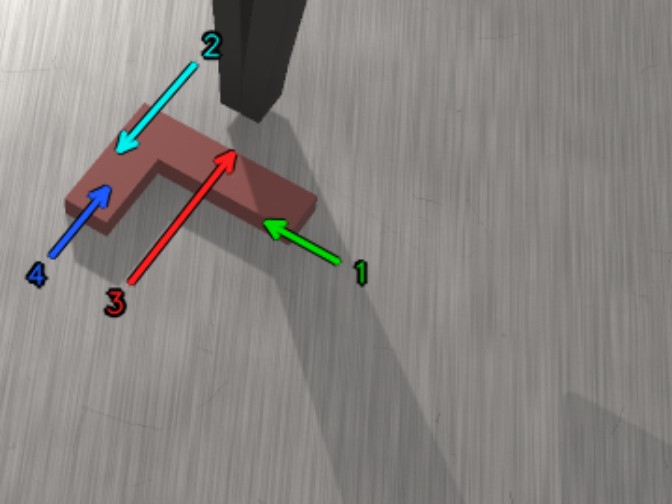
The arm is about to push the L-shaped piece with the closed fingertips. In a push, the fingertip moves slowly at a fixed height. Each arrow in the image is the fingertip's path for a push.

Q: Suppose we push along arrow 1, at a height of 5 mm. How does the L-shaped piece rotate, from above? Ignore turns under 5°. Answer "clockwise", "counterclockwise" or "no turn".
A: no turn

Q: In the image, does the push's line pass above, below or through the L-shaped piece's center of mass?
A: Through it

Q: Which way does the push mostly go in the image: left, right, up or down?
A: left
